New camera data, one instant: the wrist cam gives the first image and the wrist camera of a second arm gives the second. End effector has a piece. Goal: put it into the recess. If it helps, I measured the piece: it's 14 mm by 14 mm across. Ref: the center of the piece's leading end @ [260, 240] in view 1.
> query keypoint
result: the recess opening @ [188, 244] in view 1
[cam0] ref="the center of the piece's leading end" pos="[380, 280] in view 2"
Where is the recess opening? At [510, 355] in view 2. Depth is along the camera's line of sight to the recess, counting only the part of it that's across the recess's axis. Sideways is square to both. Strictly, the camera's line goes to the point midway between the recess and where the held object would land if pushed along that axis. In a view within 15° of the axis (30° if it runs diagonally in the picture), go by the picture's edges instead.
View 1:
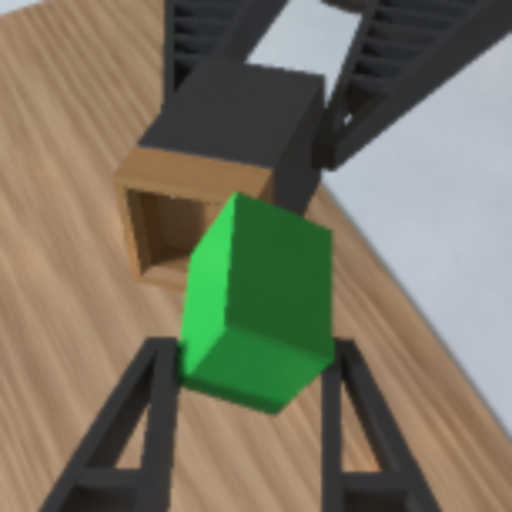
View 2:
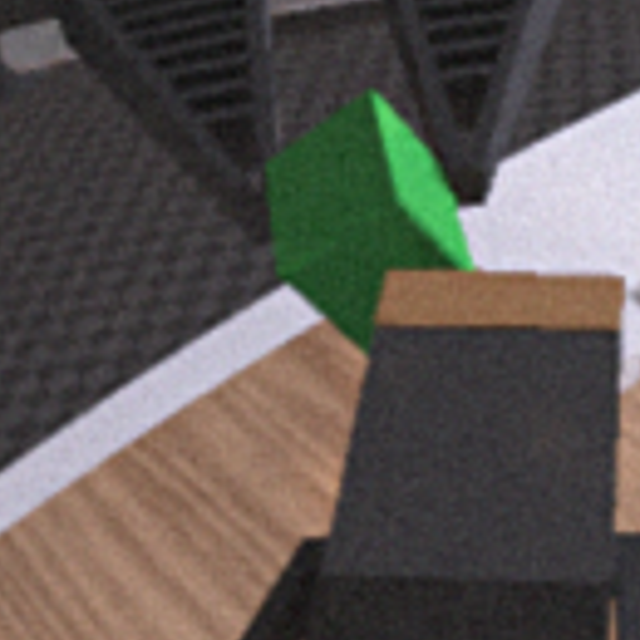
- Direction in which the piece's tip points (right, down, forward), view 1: [0.01, -0.87, 0.50]
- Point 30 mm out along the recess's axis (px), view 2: [533, 176]
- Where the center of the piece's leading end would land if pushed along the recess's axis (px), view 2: [375, 301]
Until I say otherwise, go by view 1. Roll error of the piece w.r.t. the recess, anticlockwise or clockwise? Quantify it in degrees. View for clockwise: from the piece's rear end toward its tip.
Clockwise, 29.8°
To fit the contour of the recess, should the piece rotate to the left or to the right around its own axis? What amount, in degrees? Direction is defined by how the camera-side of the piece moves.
Left, 29.8°
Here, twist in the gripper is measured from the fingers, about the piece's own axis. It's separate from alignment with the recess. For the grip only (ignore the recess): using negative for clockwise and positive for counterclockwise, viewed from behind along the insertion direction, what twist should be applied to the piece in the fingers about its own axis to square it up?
29.8°
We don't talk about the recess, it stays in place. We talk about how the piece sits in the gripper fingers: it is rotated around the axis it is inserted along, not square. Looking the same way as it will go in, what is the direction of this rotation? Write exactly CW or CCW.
CW
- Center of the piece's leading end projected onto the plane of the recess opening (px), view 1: [267, 226]
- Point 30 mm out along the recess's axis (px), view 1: [98, 405]
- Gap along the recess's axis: 3.0 mm
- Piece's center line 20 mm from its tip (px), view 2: [358, 174]
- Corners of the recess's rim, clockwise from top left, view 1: [134, 196], [234, 215], [239, 291], [148, 271]
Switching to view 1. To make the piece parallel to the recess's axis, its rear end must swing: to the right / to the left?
Left
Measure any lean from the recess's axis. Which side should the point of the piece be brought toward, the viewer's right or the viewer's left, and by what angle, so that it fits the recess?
The viewer's right, 16.3°
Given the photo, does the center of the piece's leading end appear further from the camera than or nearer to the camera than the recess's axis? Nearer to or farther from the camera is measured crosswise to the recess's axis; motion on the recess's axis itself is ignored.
Nearer
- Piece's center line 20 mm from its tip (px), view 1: [252, 361]
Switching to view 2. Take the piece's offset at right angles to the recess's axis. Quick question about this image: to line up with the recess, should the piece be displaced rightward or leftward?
It should be displaced rightward.
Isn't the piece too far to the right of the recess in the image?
No
